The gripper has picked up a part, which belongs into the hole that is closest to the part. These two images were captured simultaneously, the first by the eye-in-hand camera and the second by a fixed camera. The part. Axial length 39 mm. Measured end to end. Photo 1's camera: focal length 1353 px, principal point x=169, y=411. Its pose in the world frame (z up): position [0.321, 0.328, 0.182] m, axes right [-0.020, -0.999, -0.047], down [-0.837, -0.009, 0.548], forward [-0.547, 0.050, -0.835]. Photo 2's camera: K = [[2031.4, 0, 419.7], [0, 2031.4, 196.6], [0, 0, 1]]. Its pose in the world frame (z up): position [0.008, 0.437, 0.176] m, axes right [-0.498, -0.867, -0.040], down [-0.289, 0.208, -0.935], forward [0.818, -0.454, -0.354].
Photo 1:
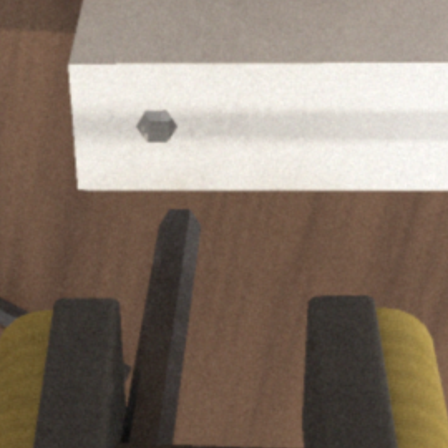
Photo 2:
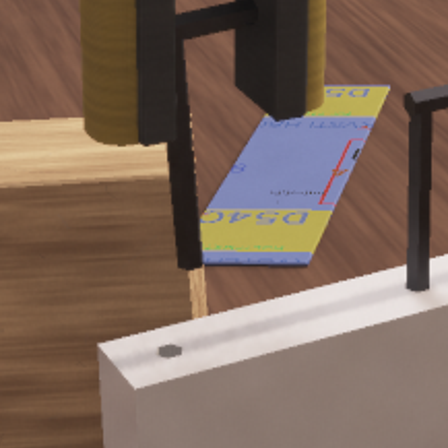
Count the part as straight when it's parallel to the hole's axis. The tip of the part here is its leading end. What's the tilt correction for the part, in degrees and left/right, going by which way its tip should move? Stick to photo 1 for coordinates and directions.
2° left

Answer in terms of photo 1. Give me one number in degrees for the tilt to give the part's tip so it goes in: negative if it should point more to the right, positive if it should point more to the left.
+2°

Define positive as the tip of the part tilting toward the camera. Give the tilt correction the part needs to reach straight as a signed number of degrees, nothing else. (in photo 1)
2

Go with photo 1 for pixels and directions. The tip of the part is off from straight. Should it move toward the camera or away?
toward

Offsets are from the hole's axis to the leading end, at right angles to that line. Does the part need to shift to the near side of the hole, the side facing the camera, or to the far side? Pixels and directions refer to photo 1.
near

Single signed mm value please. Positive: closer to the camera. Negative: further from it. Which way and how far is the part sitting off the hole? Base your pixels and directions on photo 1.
-2.1
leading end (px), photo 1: x=180, y=224
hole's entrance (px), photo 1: x=156, y=126
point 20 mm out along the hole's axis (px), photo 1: x=145, y=229
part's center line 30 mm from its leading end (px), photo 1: x=150, y=414
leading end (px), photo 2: x=190, y=265
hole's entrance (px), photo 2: x=169, y=351
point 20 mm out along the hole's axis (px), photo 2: x=164, y=232
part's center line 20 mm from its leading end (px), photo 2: x=179, y=140
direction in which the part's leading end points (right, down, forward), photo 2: [0.03, 0.90, 0.43]
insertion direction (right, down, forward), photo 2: [-0.02, 0.90, 0.44]
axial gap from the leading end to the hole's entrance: 15.0 mm
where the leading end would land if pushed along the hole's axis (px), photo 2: x=194, y=353
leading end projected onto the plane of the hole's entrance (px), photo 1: x=185, y=147
